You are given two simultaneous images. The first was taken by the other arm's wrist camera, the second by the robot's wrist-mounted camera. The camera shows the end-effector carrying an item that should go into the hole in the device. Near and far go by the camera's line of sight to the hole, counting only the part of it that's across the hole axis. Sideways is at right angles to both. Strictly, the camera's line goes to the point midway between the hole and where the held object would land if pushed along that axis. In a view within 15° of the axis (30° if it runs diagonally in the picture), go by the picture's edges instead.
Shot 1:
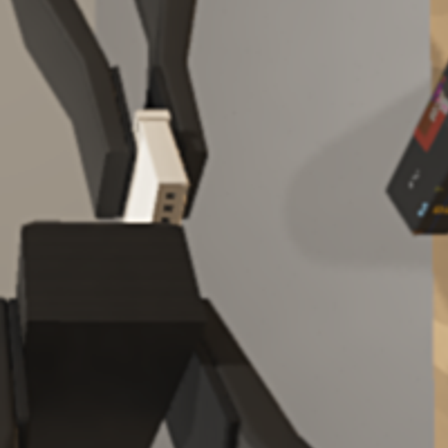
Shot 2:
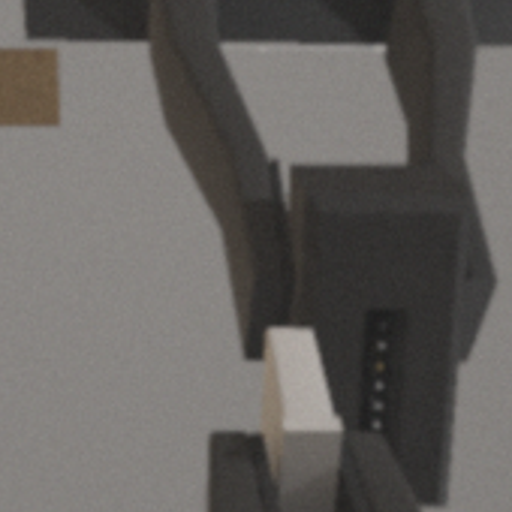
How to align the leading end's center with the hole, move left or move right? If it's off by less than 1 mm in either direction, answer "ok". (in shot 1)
Left

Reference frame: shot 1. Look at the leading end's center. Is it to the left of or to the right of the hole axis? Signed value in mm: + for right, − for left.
16

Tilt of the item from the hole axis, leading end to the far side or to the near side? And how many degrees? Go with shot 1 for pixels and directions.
Near side, 10°

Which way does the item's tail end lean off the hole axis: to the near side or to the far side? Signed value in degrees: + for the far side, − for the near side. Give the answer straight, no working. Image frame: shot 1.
10

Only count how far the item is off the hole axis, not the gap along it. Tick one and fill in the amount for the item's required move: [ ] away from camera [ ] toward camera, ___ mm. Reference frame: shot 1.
Away from camera, 1 mm

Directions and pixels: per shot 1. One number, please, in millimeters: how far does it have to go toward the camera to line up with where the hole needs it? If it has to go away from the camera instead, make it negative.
-1 mm

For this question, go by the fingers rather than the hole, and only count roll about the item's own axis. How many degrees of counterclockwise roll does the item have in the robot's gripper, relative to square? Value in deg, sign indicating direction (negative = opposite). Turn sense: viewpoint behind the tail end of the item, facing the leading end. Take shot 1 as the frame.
0

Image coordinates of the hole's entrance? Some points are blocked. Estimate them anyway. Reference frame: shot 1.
(78, 315)

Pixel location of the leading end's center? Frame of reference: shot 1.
(162, 239)

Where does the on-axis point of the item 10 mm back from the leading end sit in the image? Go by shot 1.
(151, 199)

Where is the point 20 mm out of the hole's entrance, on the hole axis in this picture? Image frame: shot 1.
(67, 214)

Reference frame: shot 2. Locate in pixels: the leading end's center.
(282, 416)

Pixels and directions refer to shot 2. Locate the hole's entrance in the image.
(381, 401)

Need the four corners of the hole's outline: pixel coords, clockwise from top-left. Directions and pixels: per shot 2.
(364, 308), (409, 308), (397, 490), (354, 490)

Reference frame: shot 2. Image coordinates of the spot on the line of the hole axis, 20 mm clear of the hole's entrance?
(422, 488)

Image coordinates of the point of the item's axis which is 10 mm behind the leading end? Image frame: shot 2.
(292, 475)

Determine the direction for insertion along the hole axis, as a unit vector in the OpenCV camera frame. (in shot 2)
[-0.01, -0.18, 0.98]

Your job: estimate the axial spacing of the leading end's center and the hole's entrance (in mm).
12 mm

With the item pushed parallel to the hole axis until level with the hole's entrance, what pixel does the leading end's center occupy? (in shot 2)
(269, 370)

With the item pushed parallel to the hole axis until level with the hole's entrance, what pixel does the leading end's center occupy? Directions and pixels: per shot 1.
(176, 302)

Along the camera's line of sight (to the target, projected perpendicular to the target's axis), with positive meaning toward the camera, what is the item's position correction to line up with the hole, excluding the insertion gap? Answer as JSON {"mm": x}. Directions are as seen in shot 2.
{"mm": -10}

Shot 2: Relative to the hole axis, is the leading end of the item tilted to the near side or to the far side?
Near side
